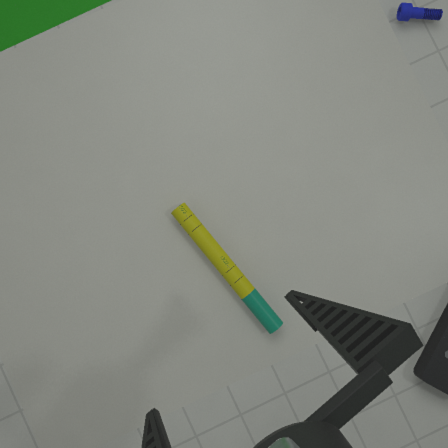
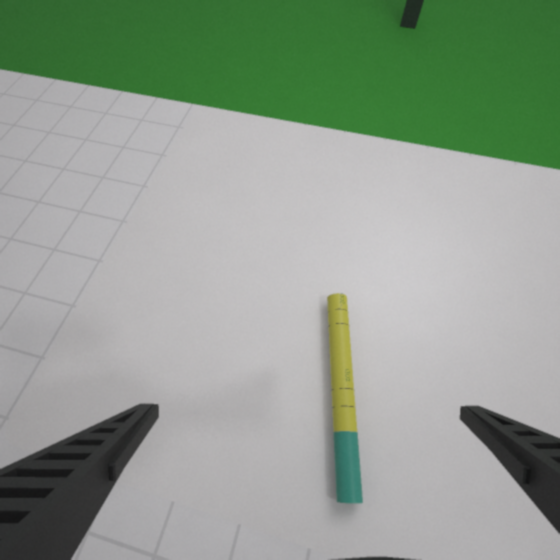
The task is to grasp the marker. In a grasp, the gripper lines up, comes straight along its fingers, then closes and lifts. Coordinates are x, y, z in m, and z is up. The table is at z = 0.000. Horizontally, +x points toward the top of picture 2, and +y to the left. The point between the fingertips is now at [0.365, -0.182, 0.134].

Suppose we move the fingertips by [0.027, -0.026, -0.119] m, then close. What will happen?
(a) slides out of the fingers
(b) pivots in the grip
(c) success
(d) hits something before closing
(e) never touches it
a

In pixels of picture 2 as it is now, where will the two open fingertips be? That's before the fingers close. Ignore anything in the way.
[255, 392] and [410, 393]
